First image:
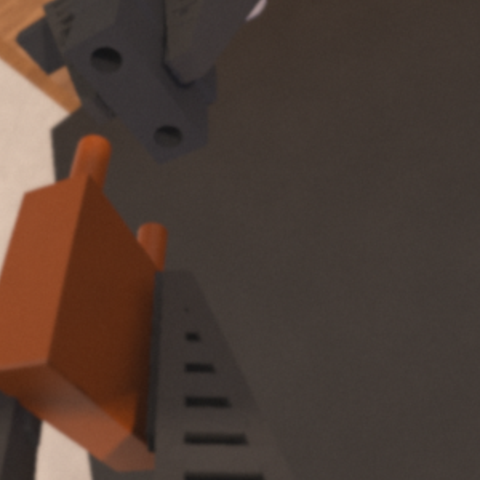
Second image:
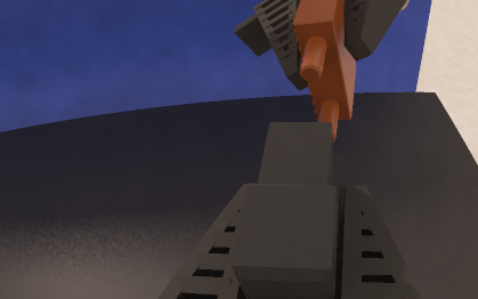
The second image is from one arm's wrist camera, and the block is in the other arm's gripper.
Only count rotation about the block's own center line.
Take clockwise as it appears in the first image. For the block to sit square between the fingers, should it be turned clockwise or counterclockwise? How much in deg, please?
clockwise, 25°
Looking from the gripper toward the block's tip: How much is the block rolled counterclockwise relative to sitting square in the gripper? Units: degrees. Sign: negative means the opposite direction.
25
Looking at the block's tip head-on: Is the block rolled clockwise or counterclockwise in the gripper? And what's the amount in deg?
clockwise, 25°
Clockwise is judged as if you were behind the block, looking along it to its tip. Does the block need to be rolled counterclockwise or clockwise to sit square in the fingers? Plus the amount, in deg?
clockwise, 25°
